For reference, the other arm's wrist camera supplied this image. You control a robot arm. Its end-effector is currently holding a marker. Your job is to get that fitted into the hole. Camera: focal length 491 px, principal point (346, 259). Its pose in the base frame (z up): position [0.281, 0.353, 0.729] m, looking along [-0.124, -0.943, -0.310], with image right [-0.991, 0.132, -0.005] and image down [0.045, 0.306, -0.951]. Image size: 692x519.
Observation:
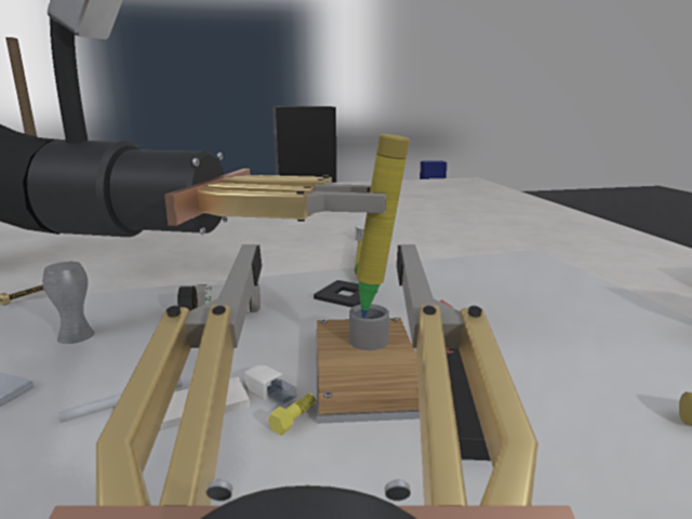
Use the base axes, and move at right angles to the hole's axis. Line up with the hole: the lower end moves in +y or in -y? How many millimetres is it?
-y, 10 mm
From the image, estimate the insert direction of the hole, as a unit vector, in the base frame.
[0.00, 0.00, -1.00]
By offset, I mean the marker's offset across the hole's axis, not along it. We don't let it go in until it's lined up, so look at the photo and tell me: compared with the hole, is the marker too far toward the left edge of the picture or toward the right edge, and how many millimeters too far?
Toward the left edge, 4 mm
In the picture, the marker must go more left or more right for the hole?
More right
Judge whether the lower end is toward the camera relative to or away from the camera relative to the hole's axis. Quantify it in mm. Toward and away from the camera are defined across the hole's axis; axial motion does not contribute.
toward, 11 mm
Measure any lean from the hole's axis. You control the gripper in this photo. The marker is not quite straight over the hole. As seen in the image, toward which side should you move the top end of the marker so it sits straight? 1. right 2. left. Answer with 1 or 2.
2
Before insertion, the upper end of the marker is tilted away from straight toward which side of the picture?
Right
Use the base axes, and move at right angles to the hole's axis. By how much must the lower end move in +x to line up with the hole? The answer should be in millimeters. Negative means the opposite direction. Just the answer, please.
-6
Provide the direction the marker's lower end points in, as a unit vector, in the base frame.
[0.14, -0.05, -0.99]
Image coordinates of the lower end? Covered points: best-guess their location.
(363, 317)
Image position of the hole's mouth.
(369, 311)
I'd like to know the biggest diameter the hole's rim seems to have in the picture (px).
29 px
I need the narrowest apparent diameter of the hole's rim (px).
12 px
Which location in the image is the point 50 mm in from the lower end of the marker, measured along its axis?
(375, 249)
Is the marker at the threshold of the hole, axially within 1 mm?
yes
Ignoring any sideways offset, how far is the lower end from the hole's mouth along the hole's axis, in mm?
0 mm
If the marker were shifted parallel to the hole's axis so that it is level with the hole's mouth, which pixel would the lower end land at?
(363, 318)
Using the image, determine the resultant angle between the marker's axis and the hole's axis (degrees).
9 degrees
